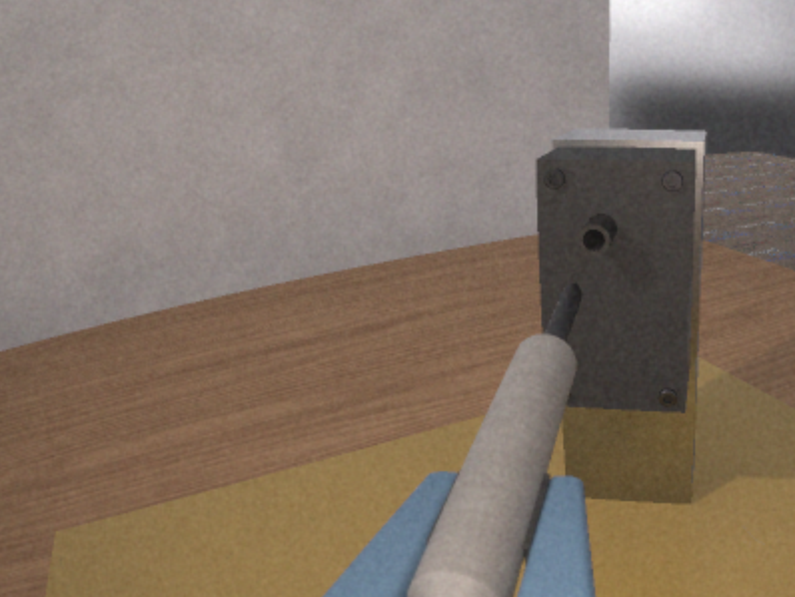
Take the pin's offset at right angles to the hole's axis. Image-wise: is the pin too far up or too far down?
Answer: Too far down

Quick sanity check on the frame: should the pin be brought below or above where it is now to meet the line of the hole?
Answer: Above

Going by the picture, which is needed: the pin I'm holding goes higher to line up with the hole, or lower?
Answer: higher

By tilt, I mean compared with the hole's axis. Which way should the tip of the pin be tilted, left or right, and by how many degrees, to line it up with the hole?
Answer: Right, 3 degrees

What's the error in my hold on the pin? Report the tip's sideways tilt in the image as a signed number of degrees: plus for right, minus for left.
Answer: -3°

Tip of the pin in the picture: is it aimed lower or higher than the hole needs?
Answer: higher

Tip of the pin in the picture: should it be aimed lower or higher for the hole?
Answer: lower

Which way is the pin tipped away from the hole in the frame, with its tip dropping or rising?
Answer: rising

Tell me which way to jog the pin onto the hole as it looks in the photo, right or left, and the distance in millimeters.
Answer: Left, 1.8 millimeters

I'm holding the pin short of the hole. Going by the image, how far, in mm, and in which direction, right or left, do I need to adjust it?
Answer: 1.8 mm, left
